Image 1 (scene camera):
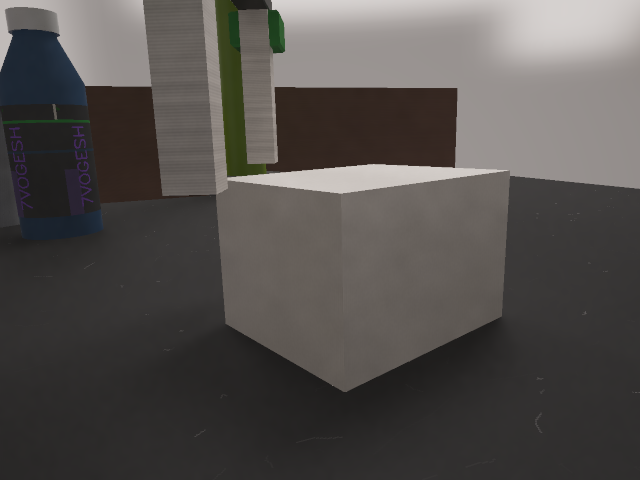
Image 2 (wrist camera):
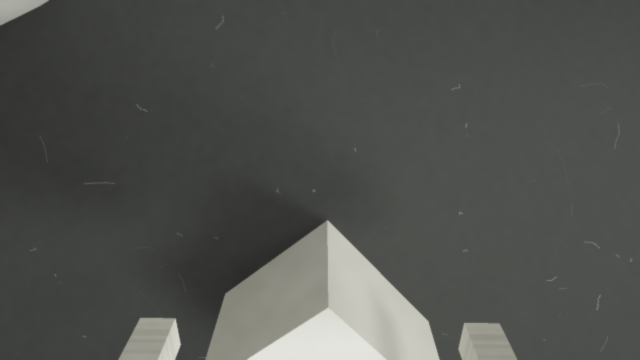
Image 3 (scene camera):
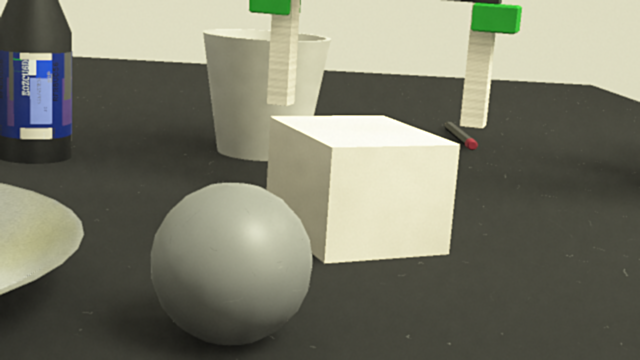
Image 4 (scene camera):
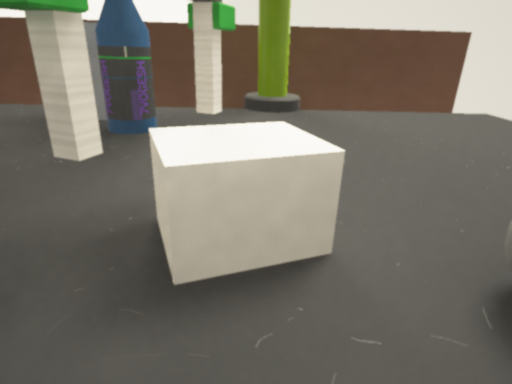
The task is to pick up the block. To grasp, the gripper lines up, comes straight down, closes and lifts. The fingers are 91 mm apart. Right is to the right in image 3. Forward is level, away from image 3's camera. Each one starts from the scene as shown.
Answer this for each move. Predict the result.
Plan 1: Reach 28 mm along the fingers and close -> It slips out as the fingers close.
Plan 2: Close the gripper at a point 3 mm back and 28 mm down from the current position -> It slips out as the fingers close.
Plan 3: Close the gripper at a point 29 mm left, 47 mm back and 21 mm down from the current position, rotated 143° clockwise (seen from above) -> A finger hits the block on the way in.
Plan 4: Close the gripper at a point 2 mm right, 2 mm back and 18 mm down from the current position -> It slips out as the fingers close.
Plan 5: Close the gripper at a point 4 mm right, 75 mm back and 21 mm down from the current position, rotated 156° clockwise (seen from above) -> It slips out as the fingers close.
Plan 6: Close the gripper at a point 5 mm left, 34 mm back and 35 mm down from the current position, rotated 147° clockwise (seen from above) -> It's held firmly, and lifts cleanly.
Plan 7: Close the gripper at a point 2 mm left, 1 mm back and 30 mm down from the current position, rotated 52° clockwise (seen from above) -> A finger hits the block on the way in.
